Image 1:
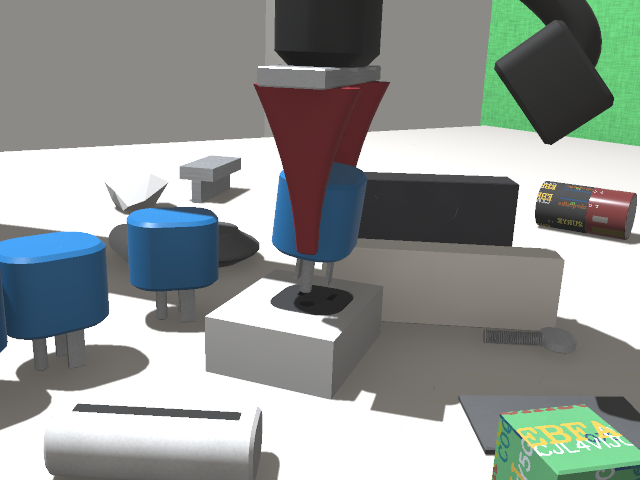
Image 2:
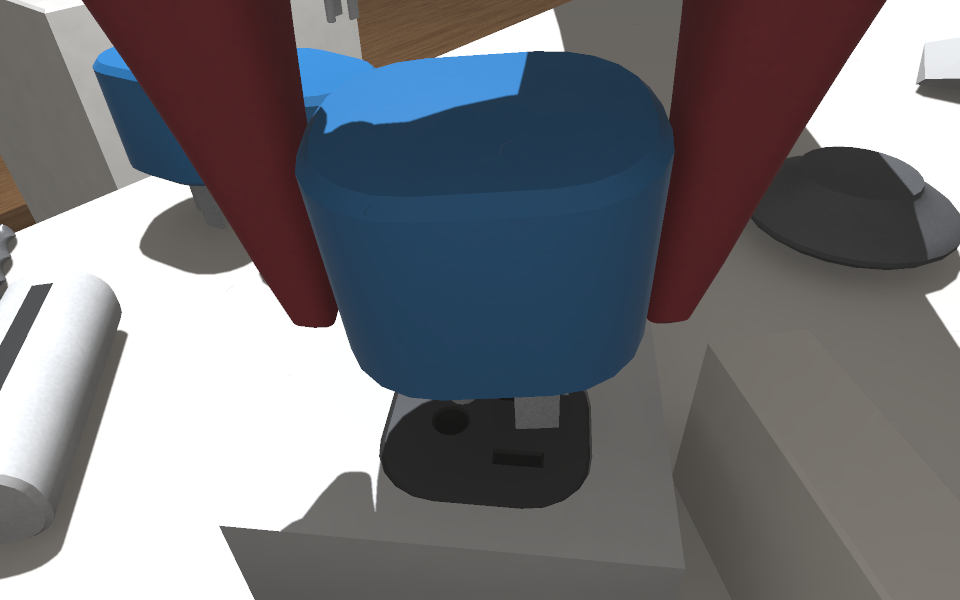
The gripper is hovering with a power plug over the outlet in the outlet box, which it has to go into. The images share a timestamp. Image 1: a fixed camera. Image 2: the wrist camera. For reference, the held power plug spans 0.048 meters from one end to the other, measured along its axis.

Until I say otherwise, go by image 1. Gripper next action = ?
Tilt the power plug's top 5.7° left and 4.3° farther from the camera, pivoting on its tip. Twist it 6.2° clockwise, as seen from its top. Shift the power plug 0.0016 m right and 0.0026 m closer to the camera. Then push it straight in.
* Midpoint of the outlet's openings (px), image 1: (312, 298)
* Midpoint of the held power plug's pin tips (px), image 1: (309, 285)
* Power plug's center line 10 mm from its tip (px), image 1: (312, 262)
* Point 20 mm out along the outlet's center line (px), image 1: (314, 250)
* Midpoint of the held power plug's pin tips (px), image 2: (501, 392)
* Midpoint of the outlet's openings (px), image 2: (488, 422)
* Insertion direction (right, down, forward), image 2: [0.02, 0.78, 0.63]
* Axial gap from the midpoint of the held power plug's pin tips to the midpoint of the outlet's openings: 0.0045 m
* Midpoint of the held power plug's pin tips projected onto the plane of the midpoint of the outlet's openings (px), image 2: (501, 411)
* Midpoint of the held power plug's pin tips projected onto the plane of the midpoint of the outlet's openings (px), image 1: (308, 296)

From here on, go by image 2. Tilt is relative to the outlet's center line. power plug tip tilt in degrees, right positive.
2.6

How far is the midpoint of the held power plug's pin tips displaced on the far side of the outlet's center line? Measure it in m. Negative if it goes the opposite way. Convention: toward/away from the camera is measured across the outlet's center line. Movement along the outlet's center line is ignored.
0.0023

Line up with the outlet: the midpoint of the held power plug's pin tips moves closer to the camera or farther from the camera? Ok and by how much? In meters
Closer, 0.0023 m

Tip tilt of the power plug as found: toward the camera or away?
As found, the tip is tilted 6.7° away from the camera.

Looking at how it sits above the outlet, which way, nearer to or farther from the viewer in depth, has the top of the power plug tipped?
Toward the viewer
